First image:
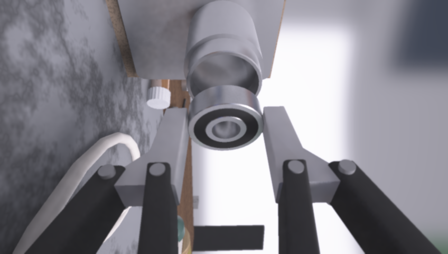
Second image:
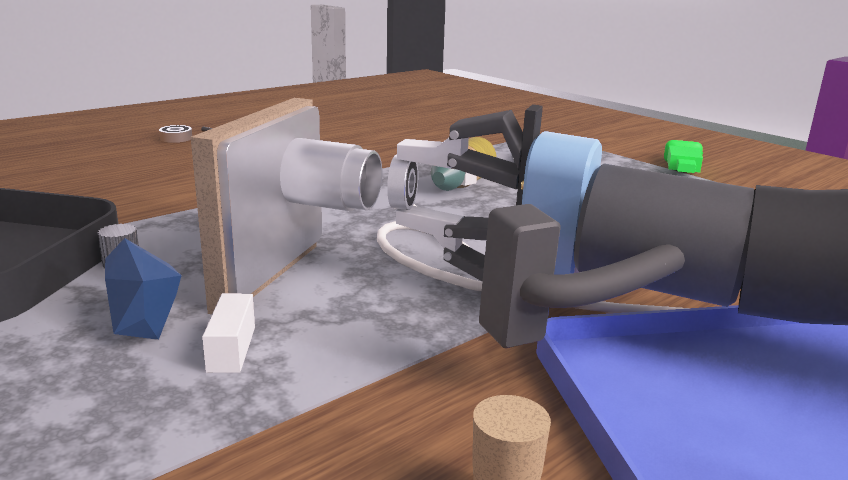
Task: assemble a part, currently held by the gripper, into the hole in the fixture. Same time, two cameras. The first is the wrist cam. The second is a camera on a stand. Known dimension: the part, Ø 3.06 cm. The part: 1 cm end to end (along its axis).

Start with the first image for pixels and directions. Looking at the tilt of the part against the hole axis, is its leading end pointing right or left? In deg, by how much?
1.2° left
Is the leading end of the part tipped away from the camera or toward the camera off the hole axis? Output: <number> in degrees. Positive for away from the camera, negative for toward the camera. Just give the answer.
-5.0
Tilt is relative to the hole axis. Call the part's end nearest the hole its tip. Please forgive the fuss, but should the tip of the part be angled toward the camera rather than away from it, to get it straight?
No
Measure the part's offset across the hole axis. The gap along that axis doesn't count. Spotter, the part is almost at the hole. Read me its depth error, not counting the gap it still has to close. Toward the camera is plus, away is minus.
-4.4 mm
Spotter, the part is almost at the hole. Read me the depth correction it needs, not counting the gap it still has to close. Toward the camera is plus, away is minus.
+4.4 mm
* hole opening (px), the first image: (224,85)
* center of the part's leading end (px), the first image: (224,112)
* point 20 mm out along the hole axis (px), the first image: (226,116)
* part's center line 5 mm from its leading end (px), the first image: (225,121)
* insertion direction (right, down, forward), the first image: [-0.03, -0.72, 0.69]
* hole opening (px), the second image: (371,180)
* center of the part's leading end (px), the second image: (395,181)
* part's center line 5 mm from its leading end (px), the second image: (403,182)
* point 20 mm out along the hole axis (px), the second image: (404,185)
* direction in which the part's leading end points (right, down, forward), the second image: [-0.97, -0.09, 0.22]
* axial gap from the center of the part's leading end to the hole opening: 12.7 mm
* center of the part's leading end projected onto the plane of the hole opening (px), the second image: (374,178)
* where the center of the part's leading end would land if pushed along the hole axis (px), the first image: (223,93)
